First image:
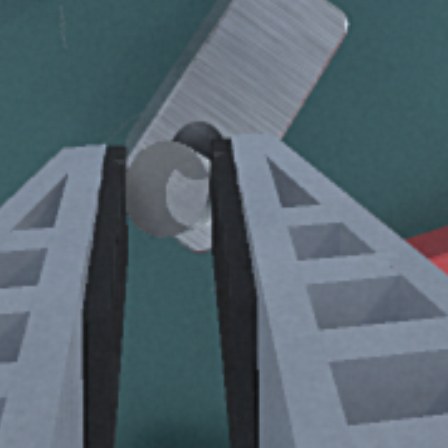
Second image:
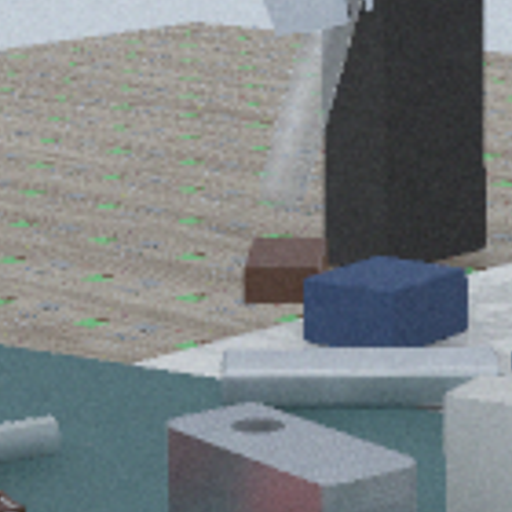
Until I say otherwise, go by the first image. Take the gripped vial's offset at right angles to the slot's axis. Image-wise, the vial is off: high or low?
High
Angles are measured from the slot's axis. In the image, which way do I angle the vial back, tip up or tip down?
Tip up
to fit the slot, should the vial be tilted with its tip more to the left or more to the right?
left
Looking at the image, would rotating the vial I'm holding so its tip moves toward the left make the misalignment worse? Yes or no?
No
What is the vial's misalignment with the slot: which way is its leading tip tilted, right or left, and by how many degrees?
Right, 5 degrees
